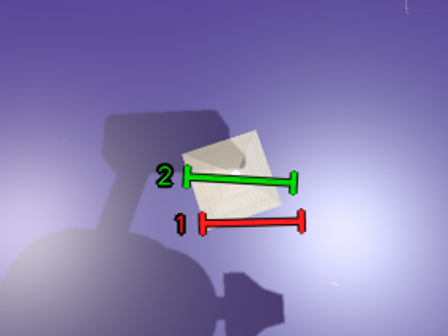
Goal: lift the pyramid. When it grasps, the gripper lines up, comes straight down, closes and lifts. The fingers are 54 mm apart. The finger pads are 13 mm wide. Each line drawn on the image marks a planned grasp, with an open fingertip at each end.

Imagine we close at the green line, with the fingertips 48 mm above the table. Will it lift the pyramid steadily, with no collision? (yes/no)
no
